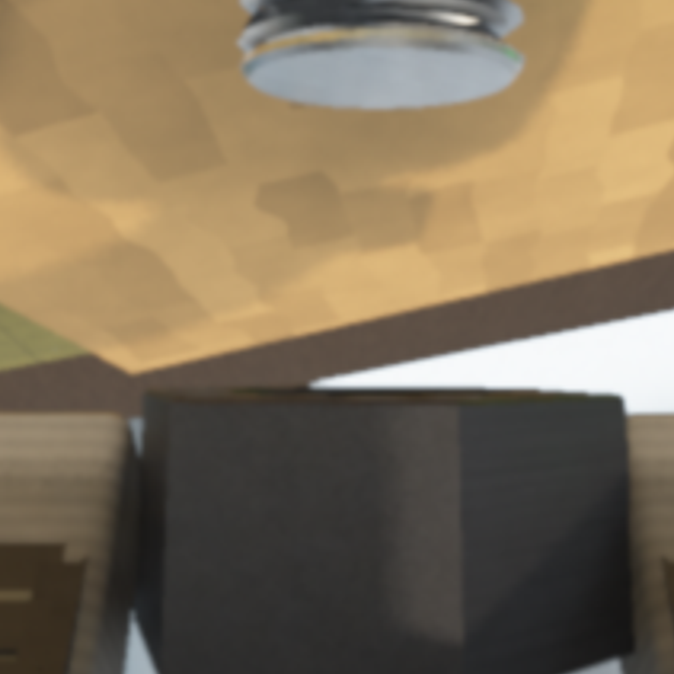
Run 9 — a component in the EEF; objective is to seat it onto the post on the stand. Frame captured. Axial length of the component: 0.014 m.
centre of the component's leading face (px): [371, 390]
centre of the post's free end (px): [380, 81]
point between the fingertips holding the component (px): [371, 453]
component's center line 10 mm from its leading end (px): [372, 568]
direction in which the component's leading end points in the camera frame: [0.00, -0.98, 0.22]
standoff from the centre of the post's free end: 17 mm
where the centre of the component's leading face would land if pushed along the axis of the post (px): [371, 113]
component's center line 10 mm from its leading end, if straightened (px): [372, 568]
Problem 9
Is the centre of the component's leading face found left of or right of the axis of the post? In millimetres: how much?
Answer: 1 mm left
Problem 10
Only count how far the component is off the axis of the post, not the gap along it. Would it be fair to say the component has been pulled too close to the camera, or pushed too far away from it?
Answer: pushed
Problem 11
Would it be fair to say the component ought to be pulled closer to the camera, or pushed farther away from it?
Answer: pulled
